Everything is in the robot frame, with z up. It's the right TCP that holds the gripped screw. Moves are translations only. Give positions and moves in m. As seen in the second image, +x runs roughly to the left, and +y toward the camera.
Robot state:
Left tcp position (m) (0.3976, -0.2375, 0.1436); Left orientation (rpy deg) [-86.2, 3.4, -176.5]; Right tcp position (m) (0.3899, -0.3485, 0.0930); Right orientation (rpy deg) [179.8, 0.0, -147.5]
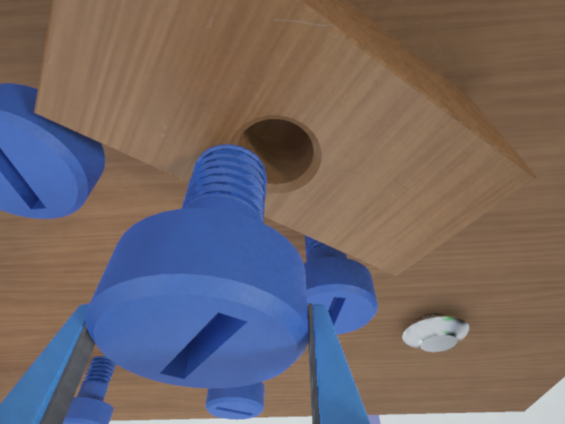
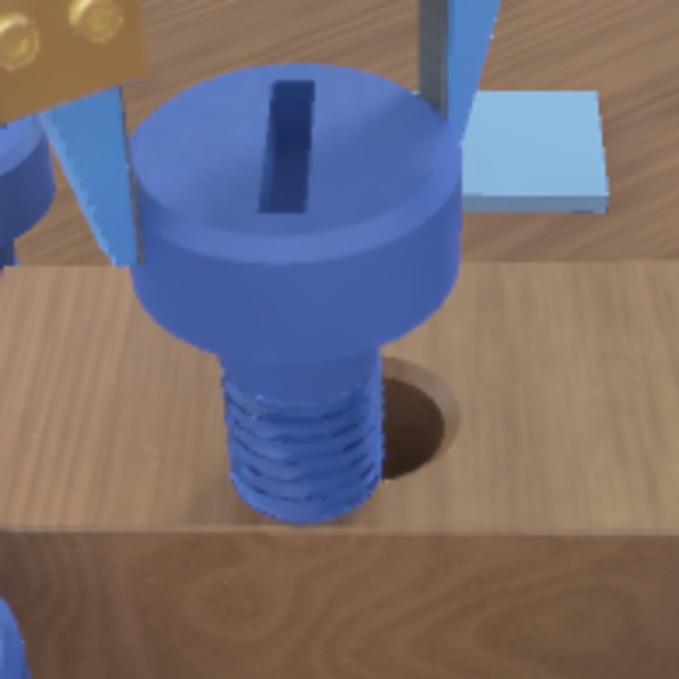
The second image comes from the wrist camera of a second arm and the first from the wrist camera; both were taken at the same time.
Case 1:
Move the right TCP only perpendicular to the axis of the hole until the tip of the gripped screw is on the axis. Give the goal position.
(0.3823, -0.3592, 0.0930)
